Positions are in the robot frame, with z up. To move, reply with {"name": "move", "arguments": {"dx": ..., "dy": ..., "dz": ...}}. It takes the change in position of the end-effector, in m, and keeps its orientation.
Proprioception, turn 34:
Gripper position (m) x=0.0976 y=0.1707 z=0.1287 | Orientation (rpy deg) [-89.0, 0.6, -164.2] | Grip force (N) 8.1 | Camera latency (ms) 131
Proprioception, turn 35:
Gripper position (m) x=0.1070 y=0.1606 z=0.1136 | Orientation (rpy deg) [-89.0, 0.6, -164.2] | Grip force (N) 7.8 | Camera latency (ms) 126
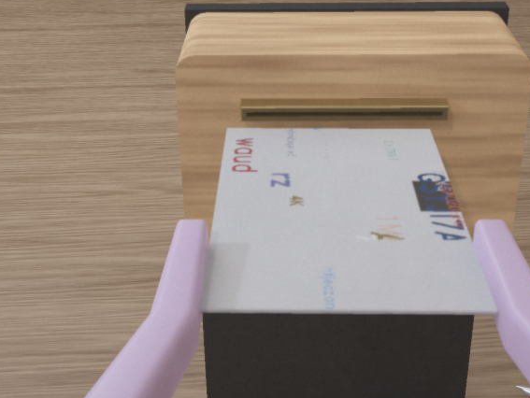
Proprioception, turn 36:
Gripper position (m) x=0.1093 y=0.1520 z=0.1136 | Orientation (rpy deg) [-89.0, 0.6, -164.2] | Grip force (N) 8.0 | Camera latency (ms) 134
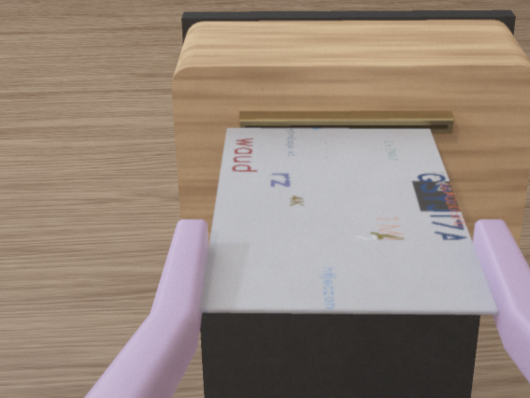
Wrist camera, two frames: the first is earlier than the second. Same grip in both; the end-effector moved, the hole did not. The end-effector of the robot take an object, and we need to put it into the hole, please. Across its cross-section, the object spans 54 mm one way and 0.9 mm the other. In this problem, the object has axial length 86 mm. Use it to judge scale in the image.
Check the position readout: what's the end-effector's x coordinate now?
0.1093
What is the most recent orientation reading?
[-89.0, 0.6, -164.2]
